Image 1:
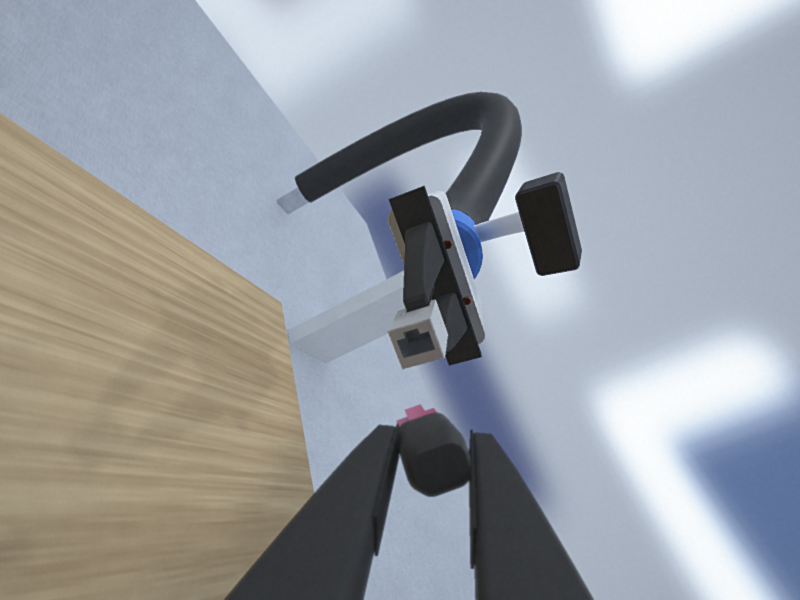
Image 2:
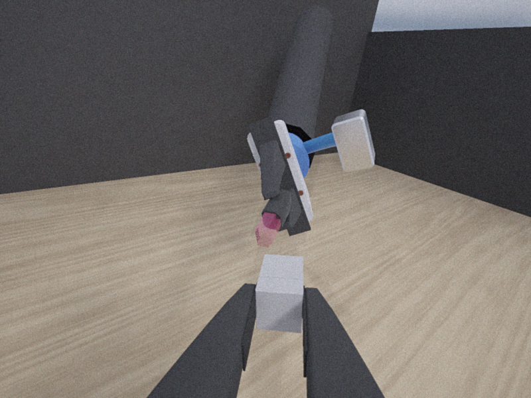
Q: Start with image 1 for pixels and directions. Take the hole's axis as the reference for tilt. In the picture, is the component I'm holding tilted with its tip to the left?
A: Yes
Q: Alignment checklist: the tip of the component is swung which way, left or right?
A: left
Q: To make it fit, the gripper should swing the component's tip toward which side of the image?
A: Right
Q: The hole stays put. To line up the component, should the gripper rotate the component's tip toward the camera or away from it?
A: Rotate the tip 23° toward the camera.
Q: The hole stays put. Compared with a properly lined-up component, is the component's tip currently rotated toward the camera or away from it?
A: The tip is rotated 23° away from the camera.
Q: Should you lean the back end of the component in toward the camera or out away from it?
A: away
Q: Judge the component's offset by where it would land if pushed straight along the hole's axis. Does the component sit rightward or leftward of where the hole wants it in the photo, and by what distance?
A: Rightward, 6.9 mm
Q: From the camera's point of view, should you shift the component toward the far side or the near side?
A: The near side
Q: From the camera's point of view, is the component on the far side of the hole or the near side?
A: The far side
